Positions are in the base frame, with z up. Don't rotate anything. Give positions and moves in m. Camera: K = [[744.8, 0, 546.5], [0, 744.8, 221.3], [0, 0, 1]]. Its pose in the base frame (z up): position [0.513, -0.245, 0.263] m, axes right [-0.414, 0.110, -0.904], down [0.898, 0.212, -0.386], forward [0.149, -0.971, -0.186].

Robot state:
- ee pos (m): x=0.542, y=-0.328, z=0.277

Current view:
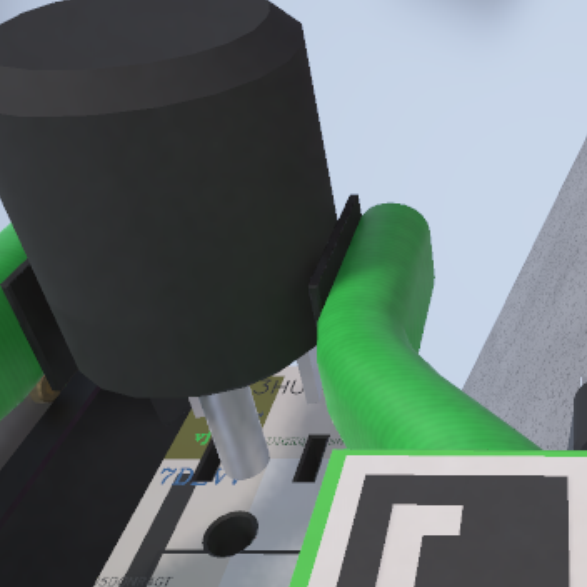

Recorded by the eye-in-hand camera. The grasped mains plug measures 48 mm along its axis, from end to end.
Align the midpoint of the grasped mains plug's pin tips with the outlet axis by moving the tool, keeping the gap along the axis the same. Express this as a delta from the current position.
x=0.002, y=0.001, z=0.002
